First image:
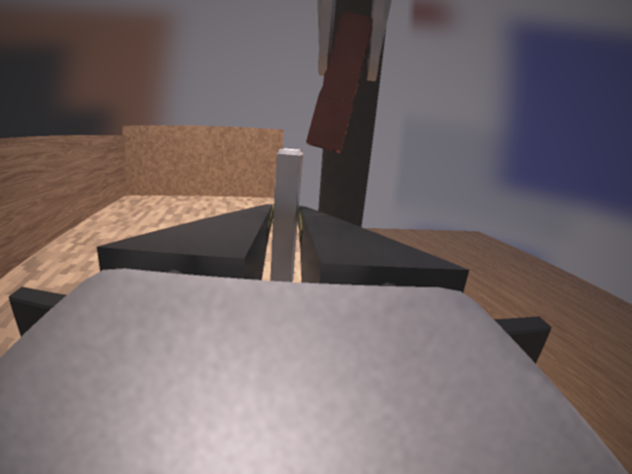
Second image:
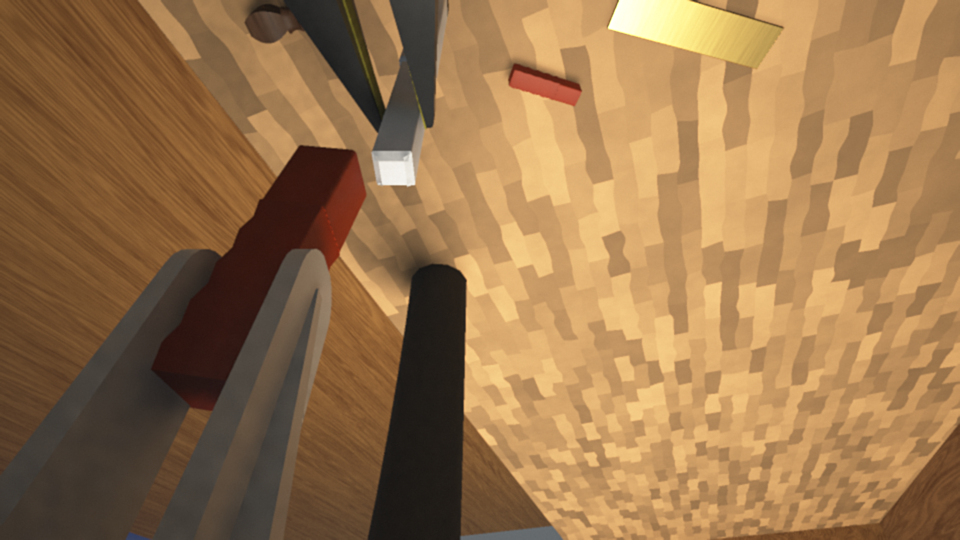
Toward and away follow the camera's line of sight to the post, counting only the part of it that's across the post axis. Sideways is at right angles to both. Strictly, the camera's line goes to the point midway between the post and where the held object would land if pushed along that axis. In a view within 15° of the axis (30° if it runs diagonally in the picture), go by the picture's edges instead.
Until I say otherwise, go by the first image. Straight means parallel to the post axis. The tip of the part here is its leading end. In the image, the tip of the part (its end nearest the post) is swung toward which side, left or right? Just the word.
left

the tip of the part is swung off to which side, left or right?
left

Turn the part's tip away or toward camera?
away

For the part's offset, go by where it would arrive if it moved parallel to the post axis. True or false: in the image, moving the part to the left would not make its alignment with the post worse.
True

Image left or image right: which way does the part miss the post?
Image right

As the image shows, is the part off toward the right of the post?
Yes

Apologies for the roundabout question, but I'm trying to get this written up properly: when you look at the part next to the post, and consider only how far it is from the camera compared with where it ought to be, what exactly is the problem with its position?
It's too close to the camera
